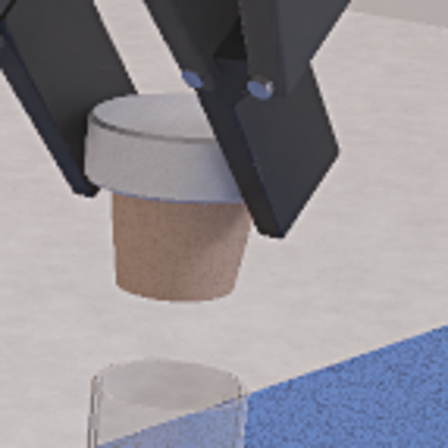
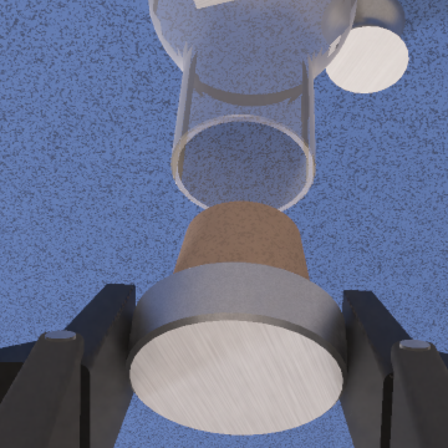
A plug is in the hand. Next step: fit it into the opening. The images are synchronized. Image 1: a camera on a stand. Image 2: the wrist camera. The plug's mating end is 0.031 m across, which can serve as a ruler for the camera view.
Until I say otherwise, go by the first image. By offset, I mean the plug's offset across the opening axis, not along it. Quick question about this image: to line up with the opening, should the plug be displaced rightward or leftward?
It should be displaced rightward.
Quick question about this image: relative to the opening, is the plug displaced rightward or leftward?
It's displaced leftward.
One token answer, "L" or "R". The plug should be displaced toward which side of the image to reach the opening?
R
